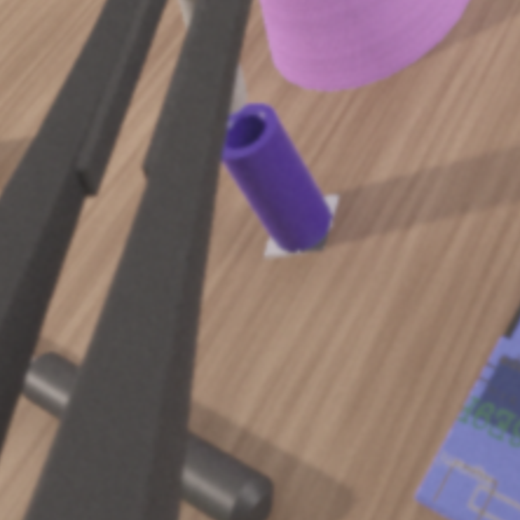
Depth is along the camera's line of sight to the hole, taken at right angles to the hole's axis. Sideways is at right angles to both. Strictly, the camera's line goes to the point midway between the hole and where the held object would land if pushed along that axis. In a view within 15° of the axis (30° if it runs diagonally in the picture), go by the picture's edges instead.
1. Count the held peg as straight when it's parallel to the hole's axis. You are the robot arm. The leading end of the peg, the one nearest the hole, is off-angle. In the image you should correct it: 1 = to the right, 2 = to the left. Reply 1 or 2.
1
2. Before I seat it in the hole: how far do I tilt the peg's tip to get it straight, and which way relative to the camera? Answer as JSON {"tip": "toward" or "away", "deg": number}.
{"tip": "toward", "deg": 8.5}
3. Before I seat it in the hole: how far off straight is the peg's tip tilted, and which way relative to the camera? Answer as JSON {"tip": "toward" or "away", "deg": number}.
{"tip": "away", "deg": 8.5}
